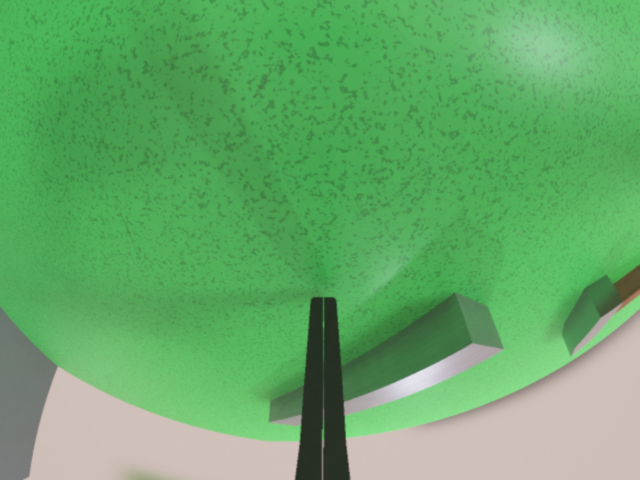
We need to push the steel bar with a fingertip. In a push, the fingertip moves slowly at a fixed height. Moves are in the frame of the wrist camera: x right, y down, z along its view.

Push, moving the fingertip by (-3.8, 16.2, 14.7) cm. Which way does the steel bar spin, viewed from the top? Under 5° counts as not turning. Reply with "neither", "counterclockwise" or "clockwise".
counterclockwise

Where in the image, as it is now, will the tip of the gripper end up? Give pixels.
(287, 405)

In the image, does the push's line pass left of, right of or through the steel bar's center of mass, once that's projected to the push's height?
Left of it

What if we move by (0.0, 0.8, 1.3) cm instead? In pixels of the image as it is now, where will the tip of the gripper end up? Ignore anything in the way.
(323, 311)

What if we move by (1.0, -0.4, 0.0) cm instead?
(348, 291)
